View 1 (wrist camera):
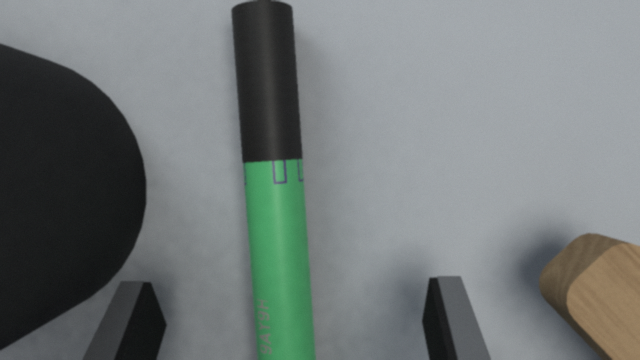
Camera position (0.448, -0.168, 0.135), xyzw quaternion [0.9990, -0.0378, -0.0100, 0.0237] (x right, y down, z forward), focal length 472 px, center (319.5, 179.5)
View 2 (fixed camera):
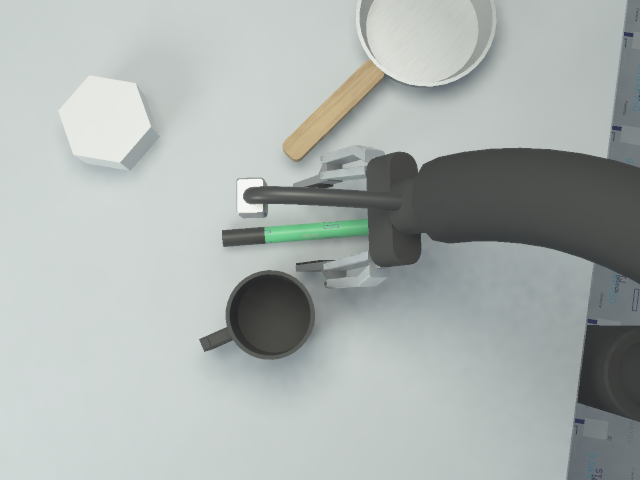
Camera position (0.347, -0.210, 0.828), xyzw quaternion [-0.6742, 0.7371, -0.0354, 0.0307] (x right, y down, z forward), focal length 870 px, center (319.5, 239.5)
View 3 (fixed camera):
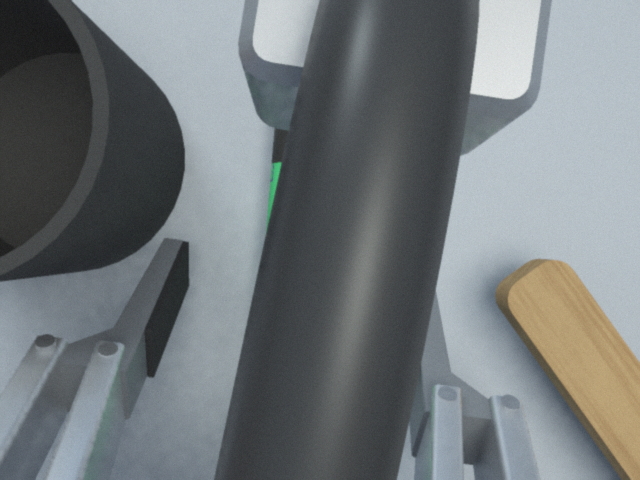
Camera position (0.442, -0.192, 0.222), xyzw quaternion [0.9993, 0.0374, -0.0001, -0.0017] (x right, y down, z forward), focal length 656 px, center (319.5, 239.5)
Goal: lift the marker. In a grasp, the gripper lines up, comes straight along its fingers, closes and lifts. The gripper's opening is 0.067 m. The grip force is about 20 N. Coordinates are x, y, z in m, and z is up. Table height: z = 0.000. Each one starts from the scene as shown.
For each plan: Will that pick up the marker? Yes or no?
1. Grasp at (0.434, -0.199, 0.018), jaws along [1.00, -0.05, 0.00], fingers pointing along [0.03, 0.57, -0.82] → No
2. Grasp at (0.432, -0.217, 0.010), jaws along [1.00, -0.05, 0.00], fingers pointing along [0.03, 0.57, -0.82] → Yes
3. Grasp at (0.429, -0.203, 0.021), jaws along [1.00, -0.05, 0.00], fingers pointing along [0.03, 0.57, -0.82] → No
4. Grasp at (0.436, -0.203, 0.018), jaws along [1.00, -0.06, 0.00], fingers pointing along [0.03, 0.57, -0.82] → No
